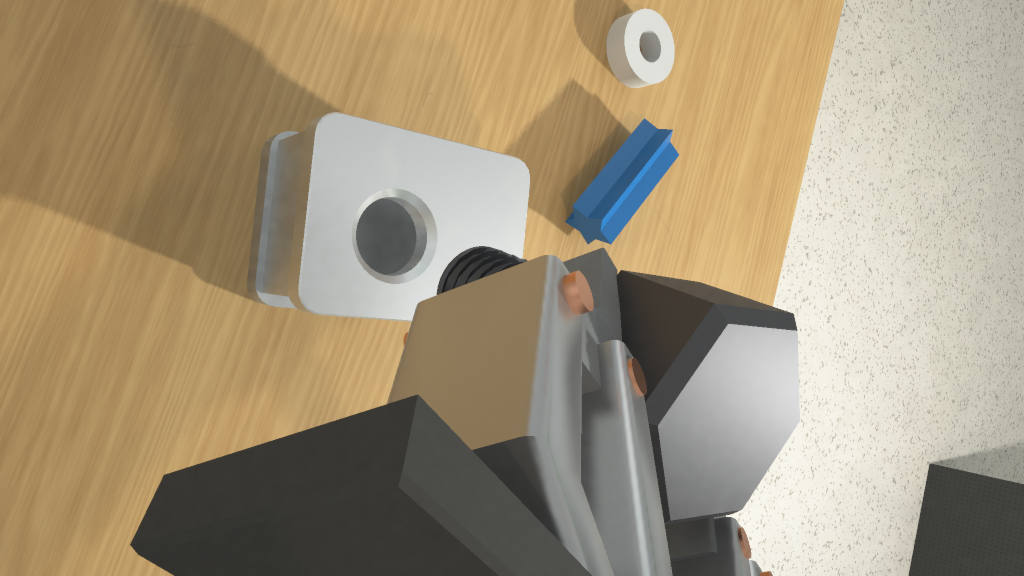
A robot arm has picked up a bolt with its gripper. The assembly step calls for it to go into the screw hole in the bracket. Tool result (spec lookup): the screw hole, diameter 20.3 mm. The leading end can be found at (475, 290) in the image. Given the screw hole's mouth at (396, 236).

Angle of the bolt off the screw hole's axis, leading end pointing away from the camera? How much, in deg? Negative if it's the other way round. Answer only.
+0.9
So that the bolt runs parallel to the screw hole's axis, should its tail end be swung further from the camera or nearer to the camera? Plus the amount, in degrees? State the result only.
further, 0.9 deg
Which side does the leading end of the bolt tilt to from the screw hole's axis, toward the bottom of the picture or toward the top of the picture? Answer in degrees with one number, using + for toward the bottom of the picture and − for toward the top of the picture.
-13.1
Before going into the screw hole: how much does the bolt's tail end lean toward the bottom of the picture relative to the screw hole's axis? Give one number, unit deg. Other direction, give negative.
+13.1
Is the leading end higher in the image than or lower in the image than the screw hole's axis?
lower
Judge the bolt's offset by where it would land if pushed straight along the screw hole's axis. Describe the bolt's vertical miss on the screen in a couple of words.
Too far down
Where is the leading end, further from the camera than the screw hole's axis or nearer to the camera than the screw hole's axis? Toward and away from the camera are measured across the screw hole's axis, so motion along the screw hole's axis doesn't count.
nearer
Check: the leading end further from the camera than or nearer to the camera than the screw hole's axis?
nearer
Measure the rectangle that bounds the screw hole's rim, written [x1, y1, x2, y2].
[359, 196, 430, 276]
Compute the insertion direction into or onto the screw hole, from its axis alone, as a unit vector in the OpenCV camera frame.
[-0.59, -0.03, 0.81]
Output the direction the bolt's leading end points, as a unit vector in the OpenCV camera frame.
[-0.56, -0.26, 0.79]
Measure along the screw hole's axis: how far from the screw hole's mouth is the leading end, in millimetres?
39.1 mm
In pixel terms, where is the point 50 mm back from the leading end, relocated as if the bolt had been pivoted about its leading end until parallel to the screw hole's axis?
(657, 303)
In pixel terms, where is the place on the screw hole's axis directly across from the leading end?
(482, 232)
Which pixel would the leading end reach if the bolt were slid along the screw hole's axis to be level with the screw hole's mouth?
(390, 283)
